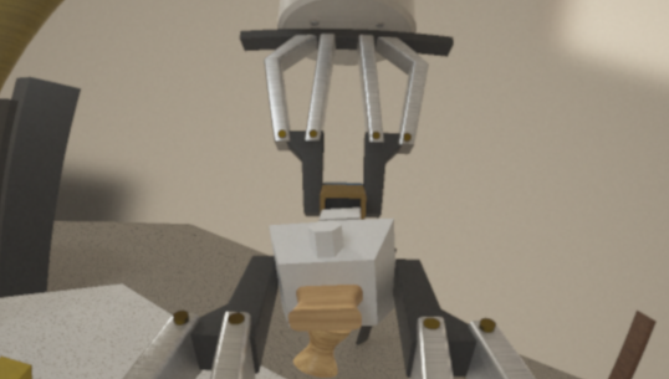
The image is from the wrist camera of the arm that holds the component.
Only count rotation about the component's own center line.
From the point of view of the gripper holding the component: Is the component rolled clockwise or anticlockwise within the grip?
Anticlockwise
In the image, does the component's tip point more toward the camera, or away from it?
Away
